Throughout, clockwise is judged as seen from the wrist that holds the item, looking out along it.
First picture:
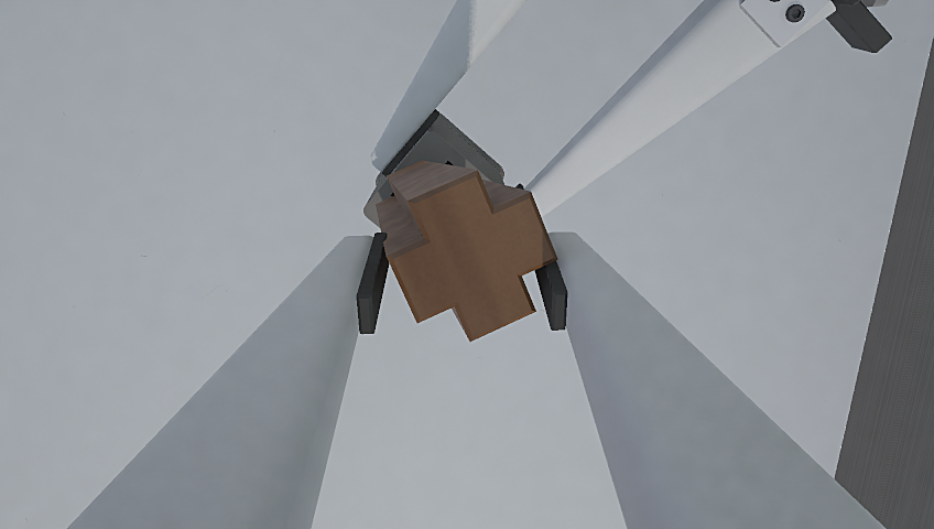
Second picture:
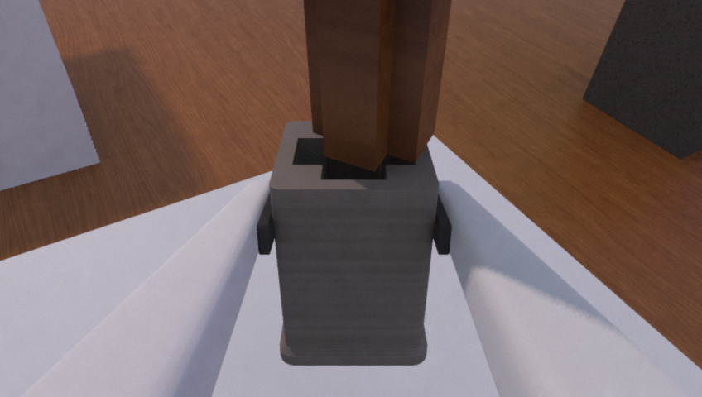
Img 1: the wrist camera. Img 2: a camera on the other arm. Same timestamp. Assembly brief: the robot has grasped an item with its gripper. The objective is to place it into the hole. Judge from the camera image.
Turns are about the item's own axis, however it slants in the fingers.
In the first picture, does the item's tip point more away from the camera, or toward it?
away
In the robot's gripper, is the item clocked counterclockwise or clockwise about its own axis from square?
counterclockwise
